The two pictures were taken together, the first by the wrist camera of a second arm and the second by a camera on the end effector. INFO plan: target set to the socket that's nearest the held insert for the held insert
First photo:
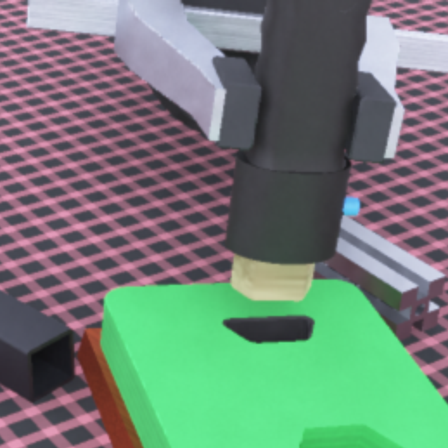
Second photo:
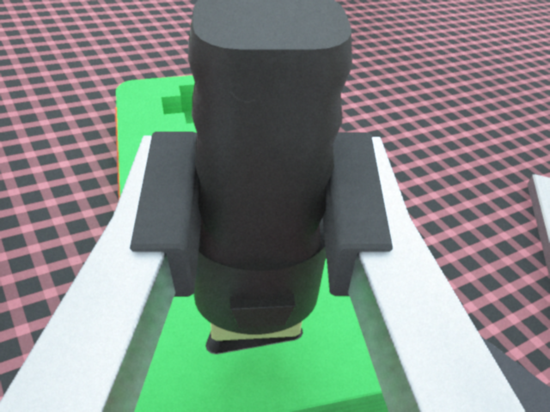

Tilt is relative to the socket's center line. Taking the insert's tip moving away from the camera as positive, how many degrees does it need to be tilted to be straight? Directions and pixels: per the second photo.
-4°
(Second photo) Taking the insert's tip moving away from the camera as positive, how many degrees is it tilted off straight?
4°
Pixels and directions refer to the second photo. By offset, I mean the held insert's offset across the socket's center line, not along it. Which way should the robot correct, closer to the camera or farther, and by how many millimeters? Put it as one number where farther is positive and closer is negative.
+4.2 mm
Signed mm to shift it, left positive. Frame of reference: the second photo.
0.6 mm
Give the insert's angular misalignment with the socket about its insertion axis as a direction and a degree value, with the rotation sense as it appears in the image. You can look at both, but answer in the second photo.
clockwise 8 deg
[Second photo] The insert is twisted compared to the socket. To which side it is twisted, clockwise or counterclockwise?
Clockwise
